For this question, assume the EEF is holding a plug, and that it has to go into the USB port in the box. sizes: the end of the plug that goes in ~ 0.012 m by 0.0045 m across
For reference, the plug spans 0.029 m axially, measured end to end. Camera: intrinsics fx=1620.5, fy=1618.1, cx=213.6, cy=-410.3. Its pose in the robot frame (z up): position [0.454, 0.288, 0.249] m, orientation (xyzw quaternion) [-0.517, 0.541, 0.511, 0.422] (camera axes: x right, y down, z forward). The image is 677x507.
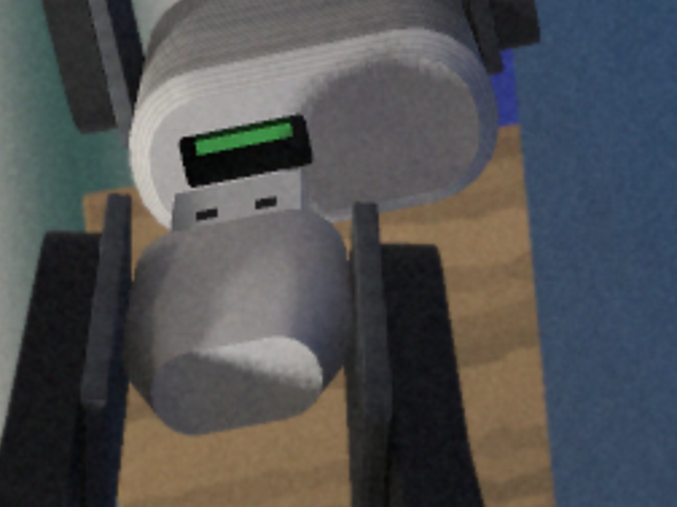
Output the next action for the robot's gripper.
It's lined up and straight, so push it straight in.
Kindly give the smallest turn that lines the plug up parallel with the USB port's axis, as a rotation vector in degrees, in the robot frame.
[0, 0, 0]
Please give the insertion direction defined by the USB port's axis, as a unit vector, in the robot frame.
[0.00, 0.99, -0.16]
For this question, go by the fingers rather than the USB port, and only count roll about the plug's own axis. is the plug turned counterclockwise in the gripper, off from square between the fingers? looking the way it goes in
yes
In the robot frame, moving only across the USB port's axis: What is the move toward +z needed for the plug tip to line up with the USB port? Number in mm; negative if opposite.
-0.1
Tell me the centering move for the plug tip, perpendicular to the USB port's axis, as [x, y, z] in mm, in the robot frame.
[0.0, 0.0, -0.1]
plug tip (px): (243, 203)
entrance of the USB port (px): (245, 151)
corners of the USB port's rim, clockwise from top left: (176, 138), (303, 113), (314, 163), (188, 188)
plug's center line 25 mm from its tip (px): (237, 353)
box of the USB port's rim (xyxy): [176, 113, 314, 188]
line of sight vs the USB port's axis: 23°
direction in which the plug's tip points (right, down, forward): [0.03, -0.08, 1.00]
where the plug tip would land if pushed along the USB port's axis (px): (244, 151)
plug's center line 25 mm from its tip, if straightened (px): (239, 353)
